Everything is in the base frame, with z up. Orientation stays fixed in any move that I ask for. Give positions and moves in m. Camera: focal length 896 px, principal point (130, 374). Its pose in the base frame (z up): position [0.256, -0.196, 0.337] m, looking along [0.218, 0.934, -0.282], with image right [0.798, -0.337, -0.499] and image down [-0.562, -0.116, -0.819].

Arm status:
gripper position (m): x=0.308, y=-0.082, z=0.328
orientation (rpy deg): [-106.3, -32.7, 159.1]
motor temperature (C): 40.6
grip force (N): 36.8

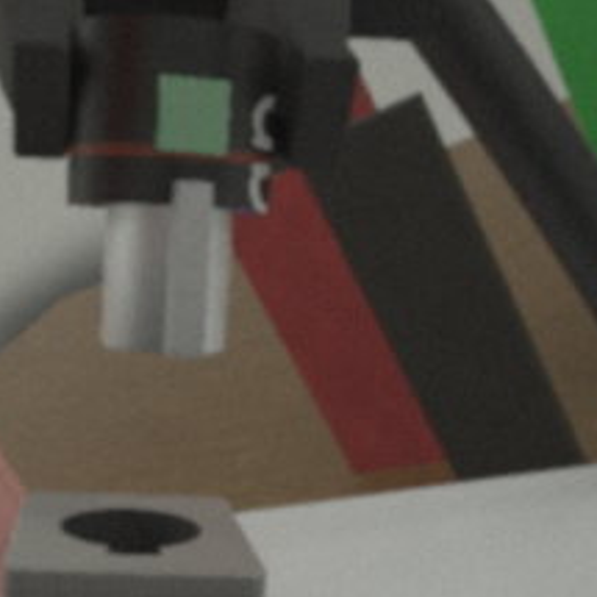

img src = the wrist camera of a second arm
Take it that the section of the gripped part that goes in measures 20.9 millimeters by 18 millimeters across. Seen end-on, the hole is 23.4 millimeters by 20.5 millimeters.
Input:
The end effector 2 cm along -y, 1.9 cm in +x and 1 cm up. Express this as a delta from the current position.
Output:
x=0.019, y=-0.020, z=0.010
